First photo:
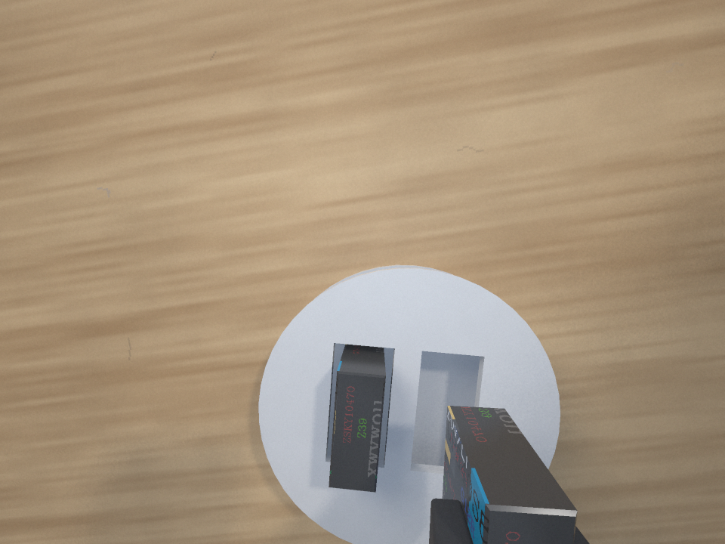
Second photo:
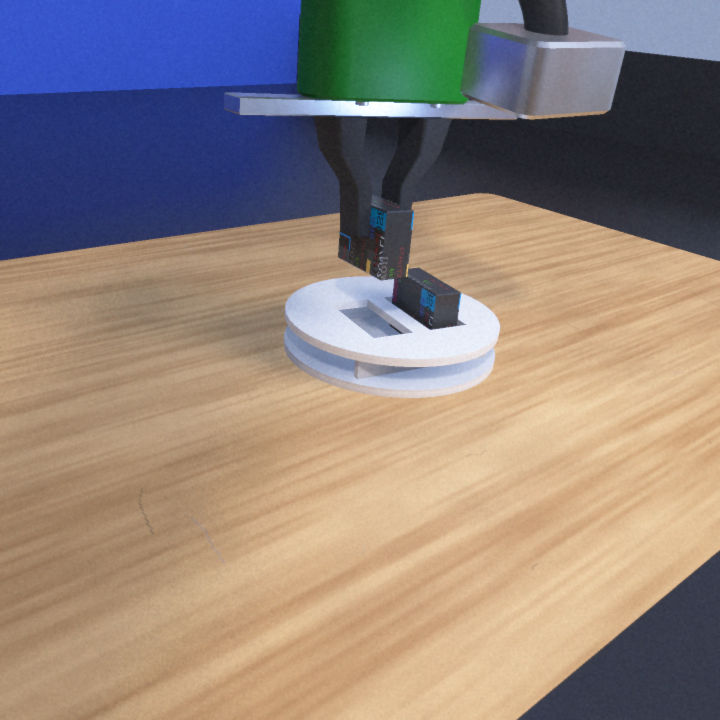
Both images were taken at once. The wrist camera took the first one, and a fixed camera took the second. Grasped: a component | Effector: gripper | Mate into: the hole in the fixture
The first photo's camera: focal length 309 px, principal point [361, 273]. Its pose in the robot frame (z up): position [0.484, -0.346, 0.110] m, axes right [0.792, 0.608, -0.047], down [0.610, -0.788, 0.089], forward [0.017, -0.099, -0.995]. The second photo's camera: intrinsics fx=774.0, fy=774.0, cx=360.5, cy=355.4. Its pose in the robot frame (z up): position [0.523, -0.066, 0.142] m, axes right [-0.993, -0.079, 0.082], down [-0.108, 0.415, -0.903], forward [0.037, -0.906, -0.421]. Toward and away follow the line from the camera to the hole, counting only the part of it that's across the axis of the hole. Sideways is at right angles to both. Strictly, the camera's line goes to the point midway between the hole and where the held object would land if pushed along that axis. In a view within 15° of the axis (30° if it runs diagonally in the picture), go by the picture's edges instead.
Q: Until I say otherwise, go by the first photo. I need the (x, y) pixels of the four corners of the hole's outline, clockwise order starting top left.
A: [422, 350], [484, 356], [470, 476], [410, 470]
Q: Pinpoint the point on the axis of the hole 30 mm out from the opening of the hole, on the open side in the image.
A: [478, 490]
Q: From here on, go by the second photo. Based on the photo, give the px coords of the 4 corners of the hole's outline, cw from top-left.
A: [330, 303], [367, 299], [413, 332], [373, 338]
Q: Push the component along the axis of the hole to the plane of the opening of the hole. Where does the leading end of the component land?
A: [366, 316]
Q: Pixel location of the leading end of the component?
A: [371, 267]
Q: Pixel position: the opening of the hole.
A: [370, 317]
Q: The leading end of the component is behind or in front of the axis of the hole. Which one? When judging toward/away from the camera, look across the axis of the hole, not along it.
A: Behind
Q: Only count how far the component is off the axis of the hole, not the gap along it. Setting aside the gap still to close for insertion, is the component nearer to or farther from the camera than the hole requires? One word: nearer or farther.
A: farther
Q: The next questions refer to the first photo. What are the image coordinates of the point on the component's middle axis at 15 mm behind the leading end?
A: [493, 529]
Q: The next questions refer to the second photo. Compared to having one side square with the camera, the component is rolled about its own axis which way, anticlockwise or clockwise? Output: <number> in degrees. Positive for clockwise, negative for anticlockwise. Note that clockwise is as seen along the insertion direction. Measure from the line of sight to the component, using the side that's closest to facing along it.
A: -34
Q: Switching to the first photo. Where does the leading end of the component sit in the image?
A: [470, 471]
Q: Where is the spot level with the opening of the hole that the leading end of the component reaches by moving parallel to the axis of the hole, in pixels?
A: [449, 419]
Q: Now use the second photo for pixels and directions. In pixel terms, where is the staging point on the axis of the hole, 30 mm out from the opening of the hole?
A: [376, 250]
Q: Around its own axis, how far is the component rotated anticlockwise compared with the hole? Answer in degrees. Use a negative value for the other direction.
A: 3
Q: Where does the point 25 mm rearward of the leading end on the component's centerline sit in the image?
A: [376, 208]
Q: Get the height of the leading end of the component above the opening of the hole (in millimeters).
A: 22.1 mm
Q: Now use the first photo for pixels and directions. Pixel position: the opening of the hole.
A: [446, 414]
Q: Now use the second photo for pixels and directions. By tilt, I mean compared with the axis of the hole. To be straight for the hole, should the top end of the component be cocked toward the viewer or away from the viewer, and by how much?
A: Toward the viewer, 2°
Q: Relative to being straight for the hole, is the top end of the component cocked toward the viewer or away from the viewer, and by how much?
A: Away from the viewer, 2°
